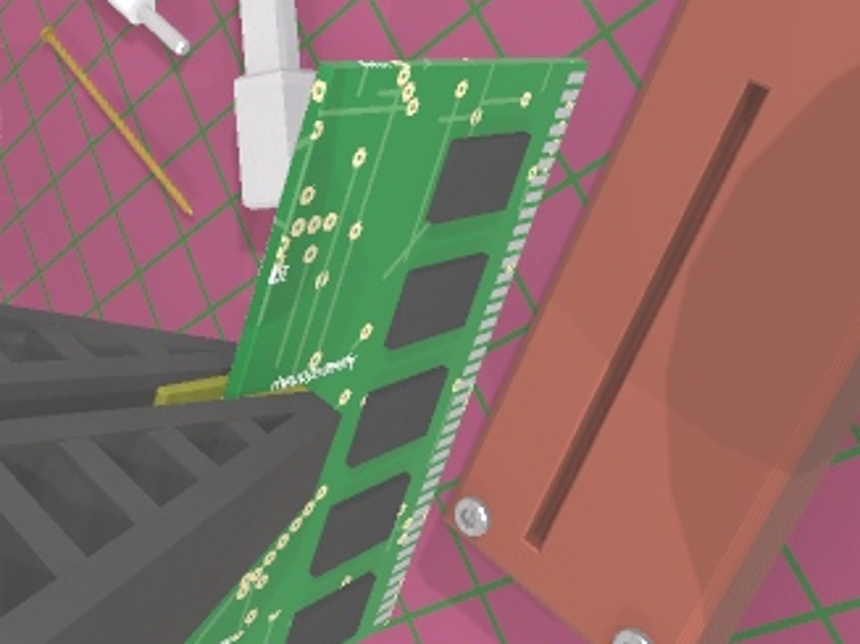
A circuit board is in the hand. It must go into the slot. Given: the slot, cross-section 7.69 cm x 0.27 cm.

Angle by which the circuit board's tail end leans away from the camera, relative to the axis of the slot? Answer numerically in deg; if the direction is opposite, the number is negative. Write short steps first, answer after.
If it were straight, the circuit board would be seen about 33° from end-on
It's seen about 33° from end-on
Its tail end leans 33 - 33 = 0°
Answer: 0
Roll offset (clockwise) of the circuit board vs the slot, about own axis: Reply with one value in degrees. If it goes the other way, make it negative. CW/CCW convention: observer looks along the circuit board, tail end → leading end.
-3
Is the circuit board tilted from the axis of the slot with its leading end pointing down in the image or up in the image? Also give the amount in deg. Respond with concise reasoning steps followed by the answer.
Leading end at [475, 362]
20 mm back along its center line: [378, 399]
If it were straight, that would be at [372, 384]
The difference has a component of 16.1 px down in the image
At about 9.85 px/mm, that's 16.1 / 9.85 = 1.6 mm
Its tail end leans asin(1.6 / 20) = 5° that way, so its leading end points up in the image
Answer: up, 5 degrees
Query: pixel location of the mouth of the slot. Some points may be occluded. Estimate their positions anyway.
[635, 330]
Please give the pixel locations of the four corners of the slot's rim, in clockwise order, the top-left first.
[745, 85], [764, 93], [538, 548], [523, 536]
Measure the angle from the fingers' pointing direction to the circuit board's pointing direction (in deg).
5 degrees
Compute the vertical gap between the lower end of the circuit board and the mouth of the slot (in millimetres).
42.5 mm
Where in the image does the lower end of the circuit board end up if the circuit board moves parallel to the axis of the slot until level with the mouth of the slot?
[637, 327]
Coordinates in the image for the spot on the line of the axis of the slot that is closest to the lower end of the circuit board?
[474, 365]
